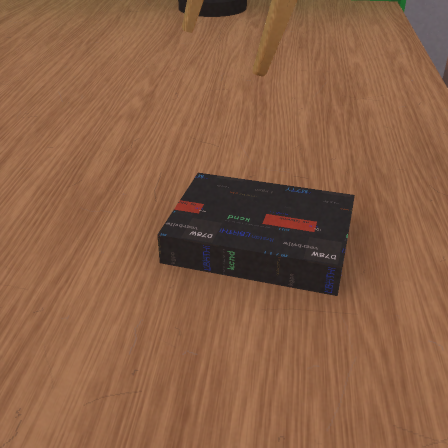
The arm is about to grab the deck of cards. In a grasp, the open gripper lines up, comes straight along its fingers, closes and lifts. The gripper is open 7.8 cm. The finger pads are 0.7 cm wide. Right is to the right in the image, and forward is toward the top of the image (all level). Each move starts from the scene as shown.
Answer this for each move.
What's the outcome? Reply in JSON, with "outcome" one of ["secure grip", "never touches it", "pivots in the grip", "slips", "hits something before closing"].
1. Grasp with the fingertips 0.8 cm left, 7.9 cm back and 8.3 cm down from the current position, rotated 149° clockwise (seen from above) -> {"outcome": "slips"}
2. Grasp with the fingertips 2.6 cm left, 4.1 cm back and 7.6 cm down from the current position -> {"outcome": "hits something before closing"}
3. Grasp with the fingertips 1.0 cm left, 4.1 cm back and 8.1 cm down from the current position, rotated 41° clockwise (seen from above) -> {"outcome": "secure grip"}
